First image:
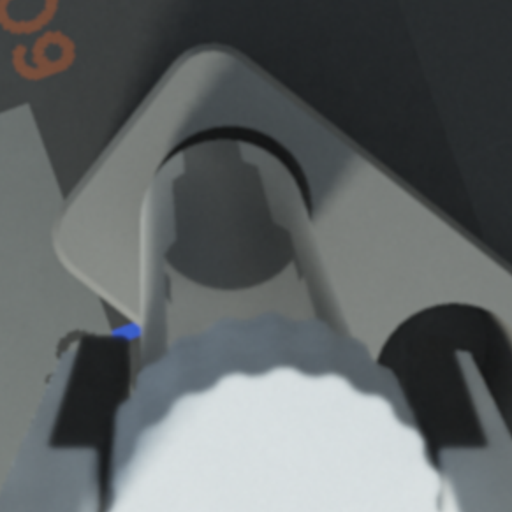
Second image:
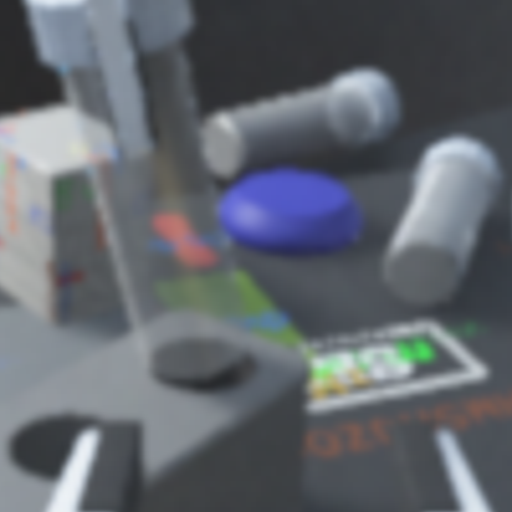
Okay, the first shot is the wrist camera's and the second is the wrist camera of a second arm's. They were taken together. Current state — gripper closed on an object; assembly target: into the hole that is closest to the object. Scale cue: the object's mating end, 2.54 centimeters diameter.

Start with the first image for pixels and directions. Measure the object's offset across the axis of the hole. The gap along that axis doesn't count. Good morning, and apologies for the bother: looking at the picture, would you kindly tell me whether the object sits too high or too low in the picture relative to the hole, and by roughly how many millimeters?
Too low, by 1.1 mm
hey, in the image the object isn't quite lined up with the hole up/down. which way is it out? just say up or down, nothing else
down
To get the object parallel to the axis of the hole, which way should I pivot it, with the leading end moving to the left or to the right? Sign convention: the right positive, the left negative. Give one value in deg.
2.7
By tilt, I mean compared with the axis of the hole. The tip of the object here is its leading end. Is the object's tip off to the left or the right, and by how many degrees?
The left, 2.7°
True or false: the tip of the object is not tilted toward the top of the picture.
False
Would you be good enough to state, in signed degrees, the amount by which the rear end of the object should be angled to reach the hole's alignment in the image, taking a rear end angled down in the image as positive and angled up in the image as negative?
-14.0°
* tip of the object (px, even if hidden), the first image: (222,216)
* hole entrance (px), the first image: (229,207)
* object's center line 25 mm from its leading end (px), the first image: (232,272)
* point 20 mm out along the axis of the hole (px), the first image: (231,217)
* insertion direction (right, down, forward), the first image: [-0.03, 0.01, 1.00]
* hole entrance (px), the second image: (202,364)
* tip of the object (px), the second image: (197,350)
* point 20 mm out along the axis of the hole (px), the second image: (204,288)
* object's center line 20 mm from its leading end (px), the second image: (178,277)
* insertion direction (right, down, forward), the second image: [-0.05, 0.92, 0.39]
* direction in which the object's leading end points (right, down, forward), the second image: [0.19, 0.88, 0.43]
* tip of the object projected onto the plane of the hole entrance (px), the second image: (197,361)
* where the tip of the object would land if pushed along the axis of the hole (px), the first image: (222,214)
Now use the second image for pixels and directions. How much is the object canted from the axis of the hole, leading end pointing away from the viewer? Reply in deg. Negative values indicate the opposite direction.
3.0
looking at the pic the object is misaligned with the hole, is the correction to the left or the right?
to the right
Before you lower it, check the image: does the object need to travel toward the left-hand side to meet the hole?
No
